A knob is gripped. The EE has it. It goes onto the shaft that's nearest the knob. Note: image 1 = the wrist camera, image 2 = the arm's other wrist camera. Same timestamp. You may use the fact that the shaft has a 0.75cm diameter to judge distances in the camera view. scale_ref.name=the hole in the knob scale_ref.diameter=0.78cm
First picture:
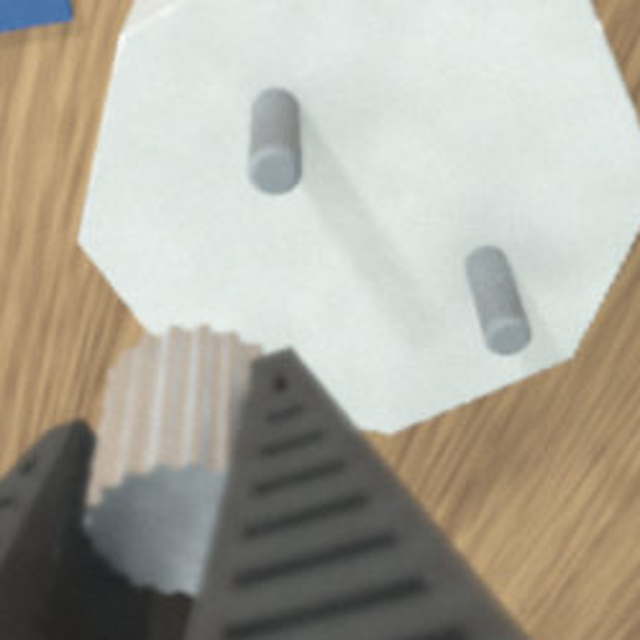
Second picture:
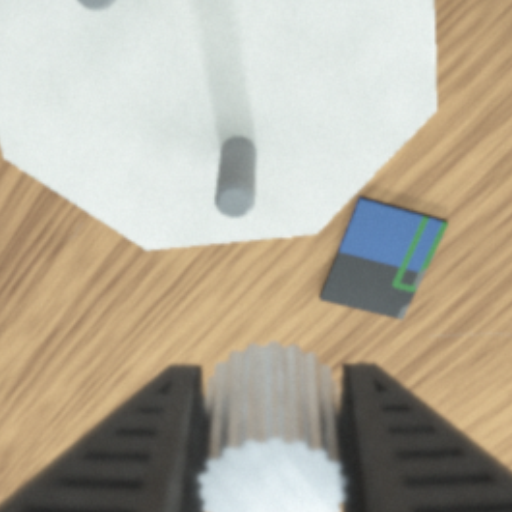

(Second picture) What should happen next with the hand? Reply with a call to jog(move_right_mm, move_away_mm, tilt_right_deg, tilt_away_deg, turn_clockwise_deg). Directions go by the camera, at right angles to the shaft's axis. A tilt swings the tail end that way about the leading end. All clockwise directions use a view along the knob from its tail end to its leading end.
jog(-6.8, -2.9, 0, 2, 0)
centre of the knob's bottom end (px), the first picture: (197, 394)
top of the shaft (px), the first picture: (274, 174)
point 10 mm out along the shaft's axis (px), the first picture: (274, 210)
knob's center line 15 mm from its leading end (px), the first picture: (188, 509)
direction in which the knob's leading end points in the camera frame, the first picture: [0.00, -0.62, 0.78]
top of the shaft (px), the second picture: (234, 202)
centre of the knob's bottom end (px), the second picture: (271, 393)
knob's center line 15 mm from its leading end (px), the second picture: (272, 475)
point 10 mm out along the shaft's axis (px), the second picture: (232, 231)
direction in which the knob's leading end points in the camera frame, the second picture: [-0.01, -0.54, 0.84]
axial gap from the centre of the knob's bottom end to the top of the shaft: 47.0 mm
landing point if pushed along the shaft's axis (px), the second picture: (270, 218)
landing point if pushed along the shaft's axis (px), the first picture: (220, 172)
